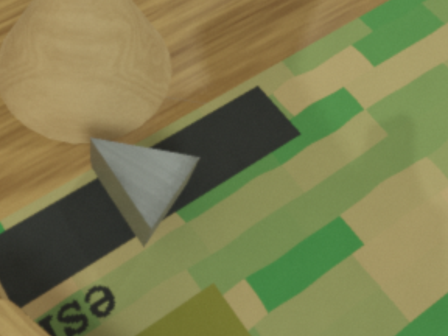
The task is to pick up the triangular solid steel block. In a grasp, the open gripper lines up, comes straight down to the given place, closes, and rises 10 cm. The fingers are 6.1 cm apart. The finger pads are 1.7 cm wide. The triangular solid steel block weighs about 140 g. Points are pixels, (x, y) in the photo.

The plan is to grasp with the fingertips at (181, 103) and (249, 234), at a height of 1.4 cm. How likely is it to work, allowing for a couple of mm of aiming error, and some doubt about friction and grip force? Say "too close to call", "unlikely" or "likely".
too close to call
